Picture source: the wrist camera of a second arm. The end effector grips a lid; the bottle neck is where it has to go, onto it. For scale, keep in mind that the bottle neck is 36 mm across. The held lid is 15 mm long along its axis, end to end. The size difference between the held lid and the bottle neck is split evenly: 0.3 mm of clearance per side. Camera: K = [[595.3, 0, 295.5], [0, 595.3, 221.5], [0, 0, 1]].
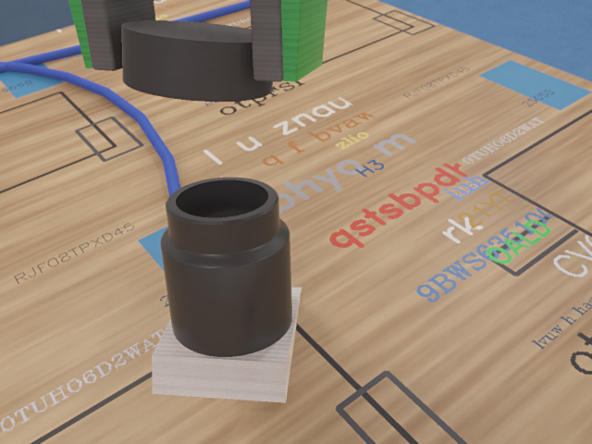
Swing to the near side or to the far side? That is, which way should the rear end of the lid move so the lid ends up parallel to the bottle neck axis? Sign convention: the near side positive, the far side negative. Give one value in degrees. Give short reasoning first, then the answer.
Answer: Leading end at (199, 84)
10 mm back along its center line: (200, 47)
If it were straight, that would be at (195, 48)
The difference has a component of 0.2 px to the far side
At about 0.66 px/mm, that's 0.2 / 0.66 = 0.3 mm
Its rear end leans asin(0.3 / 10) = 2° that way, so its leading end points to the near side
So: 2
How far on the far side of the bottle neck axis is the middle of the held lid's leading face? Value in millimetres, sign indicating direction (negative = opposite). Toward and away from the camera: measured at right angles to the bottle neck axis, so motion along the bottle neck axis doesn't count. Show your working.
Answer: Leading end at (199, 84), bottle neck at (222, 197)
Gap along the axis ≈ 38.2 mm
Pushed straight on, it lands at (210, 208)
Its miss has a component of 10.2 px to the near side
Scale that way ≈ 1.31 px/mm
Offset = 10.2 / 1.31 = 7.8 mm
So: -7.8
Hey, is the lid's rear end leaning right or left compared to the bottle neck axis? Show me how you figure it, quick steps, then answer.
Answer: Leading end at (199, 84)
10 mm back along its center line: (200, 47)
If it were straight, that would be at (195, 48)
The difference has a component of 4.6 px right
At about 3.72 px/mm, that's 4.6 / 3.72 = 1.2 mm
Its rear end leans asin(1.2 / 10) = 7° that way, so its leading end points left
So: right
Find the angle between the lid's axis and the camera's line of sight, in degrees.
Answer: 79 degrees
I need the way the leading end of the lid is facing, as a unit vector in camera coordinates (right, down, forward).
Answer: [-0.10, 0.91, 0.40]
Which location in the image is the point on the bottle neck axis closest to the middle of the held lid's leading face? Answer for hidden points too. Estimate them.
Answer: (212, 77)
